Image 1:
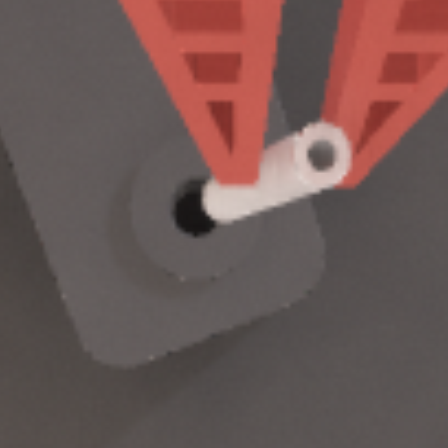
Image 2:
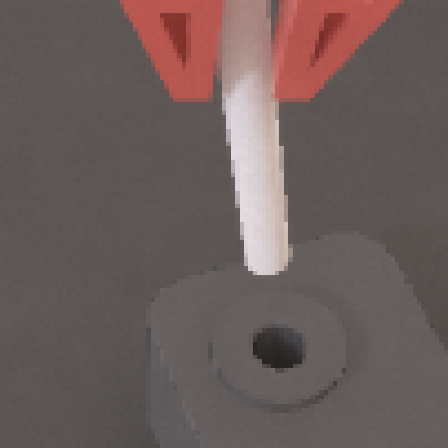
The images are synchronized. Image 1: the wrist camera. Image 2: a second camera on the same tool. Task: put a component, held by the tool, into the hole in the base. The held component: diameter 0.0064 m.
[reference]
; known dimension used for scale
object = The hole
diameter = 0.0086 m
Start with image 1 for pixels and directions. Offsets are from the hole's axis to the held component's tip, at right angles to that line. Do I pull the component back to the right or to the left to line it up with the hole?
left
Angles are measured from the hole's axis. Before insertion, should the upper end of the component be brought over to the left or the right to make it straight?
left
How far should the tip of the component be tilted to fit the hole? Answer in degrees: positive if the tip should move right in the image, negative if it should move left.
+10°
